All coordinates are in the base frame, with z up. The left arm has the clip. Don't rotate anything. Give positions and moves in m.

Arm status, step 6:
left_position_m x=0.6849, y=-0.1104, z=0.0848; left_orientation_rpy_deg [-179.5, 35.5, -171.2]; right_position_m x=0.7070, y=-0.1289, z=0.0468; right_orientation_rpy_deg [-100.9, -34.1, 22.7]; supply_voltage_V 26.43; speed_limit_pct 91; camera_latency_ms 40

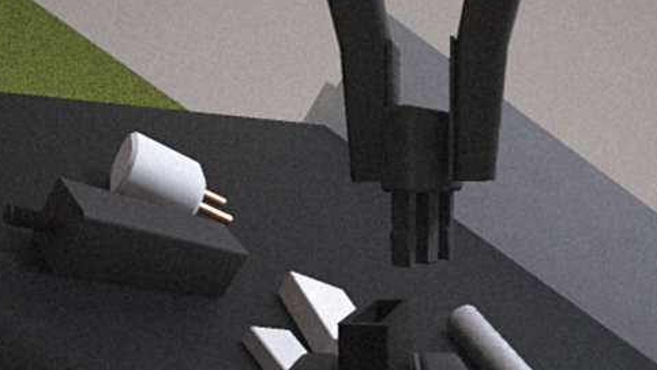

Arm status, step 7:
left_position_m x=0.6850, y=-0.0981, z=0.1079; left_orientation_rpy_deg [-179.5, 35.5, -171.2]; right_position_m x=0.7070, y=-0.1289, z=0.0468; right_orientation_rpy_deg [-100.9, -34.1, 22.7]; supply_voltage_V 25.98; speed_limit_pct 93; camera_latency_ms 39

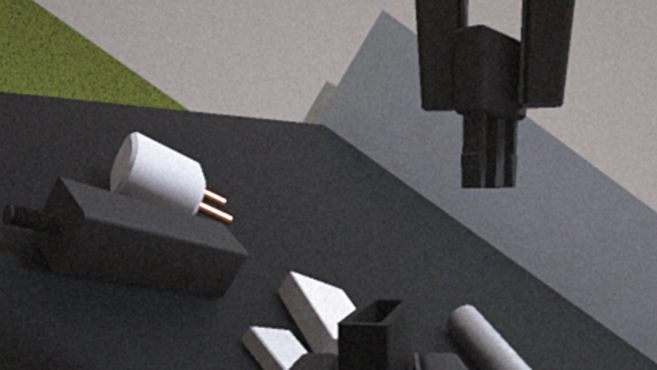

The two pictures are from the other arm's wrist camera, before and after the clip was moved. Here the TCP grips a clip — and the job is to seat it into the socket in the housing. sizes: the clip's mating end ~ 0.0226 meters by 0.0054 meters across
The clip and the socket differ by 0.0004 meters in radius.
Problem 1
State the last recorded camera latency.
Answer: 39 ms
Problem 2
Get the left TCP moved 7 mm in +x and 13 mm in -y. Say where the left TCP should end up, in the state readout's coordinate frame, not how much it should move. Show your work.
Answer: Now at x=0.6850, y=-0.0981, z=0.1079
Move by x=0.0070, y=-0.0130, z=0.0000
x: 0.6850 + 0.0070 = 0.6920
y: -0.0981 - 0.0130 = -0.1111
z: 0.1079 + 0.0000 = 0.1079
=> x=0.6920, y=-0.1111, z=0.1079
